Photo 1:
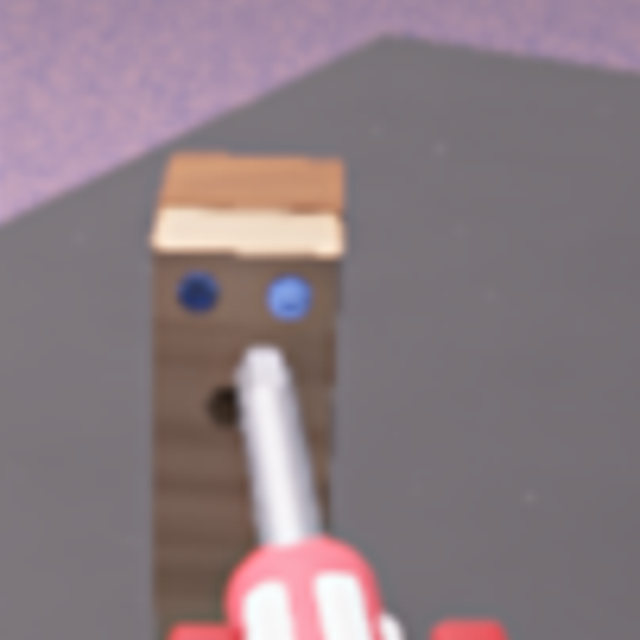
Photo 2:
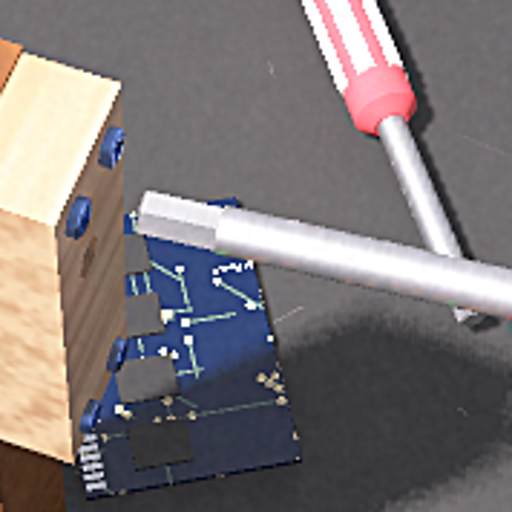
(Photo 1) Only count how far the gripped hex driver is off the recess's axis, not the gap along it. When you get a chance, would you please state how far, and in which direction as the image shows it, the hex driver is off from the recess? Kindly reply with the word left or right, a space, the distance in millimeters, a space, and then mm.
right 3.6 mm
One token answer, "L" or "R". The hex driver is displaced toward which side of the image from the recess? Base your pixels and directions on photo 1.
R
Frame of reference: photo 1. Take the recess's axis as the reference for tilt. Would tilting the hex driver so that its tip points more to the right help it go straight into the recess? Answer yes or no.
yes
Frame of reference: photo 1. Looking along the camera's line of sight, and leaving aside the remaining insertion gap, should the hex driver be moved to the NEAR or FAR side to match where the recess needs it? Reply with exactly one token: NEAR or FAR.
FAR
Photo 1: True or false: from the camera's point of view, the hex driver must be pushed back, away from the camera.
True
